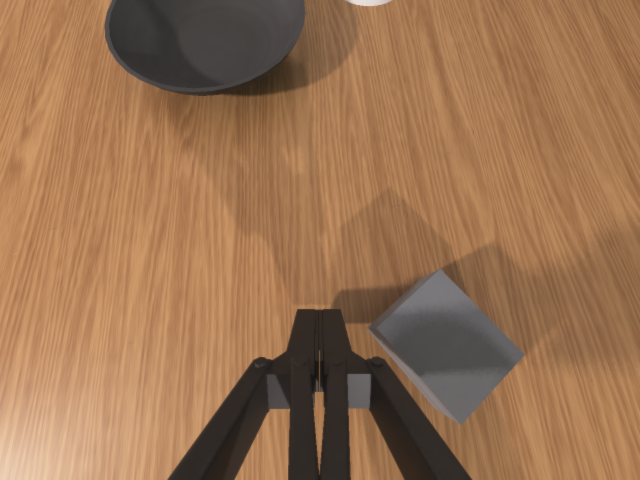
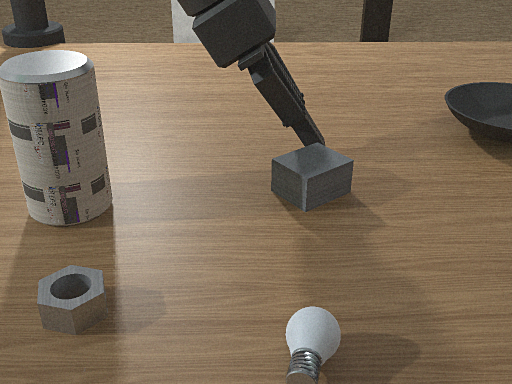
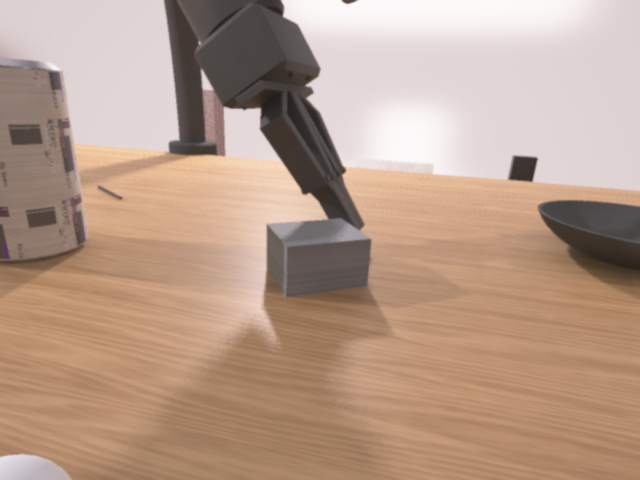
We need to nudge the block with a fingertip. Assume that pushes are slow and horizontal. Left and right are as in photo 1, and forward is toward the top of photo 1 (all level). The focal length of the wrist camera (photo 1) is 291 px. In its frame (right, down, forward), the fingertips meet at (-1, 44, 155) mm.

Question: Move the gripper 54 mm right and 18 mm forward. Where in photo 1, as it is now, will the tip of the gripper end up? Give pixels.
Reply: (416, 288)

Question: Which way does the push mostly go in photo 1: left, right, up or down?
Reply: right

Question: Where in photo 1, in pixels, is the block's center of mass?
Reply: (436, 340)

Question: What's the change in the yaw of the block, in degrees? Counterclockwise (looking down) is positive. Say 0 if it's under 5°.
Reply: -43

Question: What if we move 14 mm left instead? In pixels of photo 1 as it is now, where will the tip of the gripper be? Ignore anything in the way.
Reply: (293, 322)

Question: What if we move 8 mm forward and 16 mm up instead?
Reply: (318, 304)

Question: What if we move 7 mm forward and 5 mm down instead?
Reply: (318, 308)

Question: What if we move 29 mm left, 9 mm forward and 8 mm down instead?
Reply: (268, 307)

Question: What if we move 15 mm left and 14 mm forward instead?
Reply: (291, 294)
